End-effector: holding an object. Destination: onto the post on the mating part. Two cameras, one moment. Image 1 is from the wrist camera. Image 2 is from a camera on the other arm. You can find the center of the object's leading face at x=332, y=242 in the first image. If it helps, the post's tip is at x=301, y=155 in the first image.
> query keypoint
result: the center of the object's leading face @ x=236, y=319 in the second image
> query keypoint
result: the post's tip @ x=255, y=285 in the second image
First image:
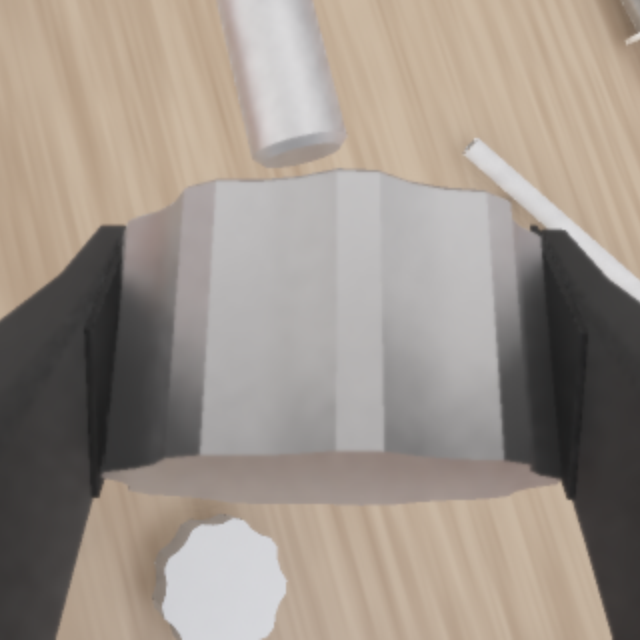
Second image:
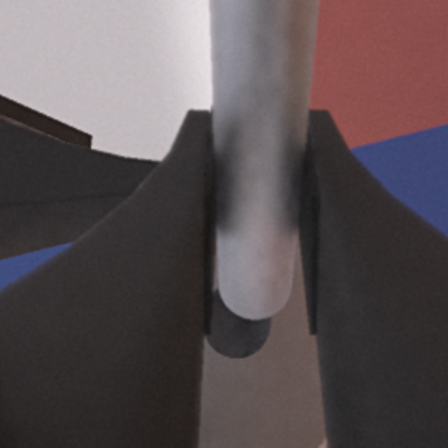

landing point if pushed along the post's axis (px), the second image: x=236, y=291
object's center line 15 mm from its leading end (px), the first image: x=331, y=432
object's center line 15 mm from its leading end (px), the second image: x=218, y=335
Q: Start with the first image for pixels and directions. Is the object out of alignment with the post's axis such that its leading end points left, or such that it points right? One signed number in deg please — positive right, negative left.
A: 14
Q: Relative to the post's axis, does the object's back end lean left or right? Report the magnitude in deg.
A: left, 14°
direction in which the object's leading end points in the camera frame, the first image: [0.00, -0.88, 0.47]
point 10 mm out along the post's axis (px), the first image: x=329, y=269
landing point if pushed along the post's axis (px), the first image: x=309, y=148
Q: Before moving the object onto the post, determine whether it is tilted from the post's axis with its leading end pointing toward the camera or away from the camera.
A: away
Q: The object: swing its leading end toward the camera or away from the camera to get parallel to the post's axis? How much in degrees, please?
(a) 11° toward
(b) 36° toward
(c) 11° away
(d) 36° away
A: a
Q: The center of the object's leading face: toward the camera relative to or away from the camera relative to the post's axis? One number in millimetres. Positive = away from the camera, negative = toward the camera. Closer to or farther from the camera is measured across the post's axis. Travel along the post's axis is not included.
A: -2.1
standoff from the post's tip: 8.2 mm
